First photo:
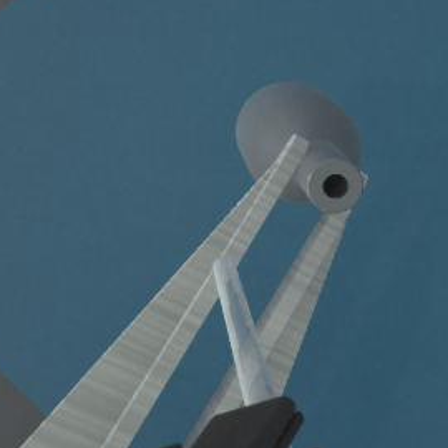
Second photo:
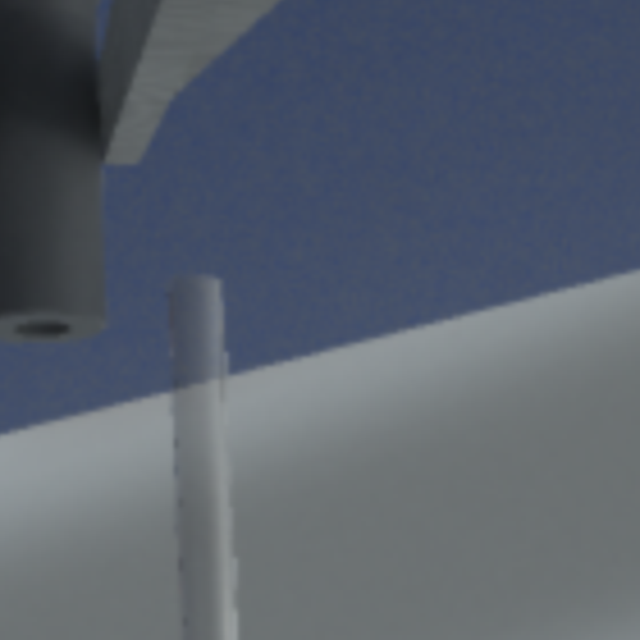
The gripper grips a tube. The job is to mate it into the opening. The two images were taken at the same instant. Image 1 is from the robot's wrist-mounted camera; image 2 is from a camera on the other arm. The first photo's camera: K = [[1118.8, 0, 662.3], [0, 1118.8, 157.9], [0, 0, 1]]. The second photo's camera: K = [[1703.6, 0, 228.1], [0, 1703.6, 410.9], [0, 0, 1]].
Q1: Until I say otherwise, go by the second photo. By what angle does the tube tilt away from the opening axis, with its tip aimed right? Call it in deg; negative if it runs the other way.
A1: 0
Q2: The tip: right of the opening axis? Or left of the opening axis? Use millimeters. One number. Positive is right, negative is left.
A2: 14
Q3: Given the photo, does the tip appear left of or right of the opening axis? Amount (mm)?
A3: 14 mm right
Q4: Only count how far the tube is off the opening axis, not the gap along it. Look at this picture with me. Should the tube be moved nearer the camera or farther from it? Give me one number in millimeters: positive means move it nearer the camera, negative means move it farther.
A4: -26 mm
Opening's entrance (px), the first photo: [335, 186]
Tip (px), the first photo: [224, 266]
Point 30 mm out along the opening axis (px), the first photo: [357, 212]
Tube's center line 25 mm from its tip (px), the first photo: [232, 296]
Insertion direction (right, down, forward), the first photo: [-0.41, -0.16, 0.90]
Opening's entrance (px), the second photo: [42, 329]
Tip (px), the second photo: [194, 282]
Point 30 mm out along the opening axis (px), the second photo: [50, 635]
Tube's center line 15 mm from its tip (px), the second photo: [202, 459]
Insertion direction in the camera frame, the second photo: [-0.05, -0.98, 0.19]
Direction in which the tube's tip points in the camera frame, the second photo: [-0.04, -0.98, 0.19]
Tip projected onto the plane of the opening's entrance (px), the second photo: [193, 249]
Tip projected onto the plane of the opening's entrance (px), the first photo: [223, 263]
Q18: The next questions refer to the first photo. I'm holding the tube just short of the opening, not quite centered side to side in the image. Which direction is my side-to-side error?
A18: Leftward.
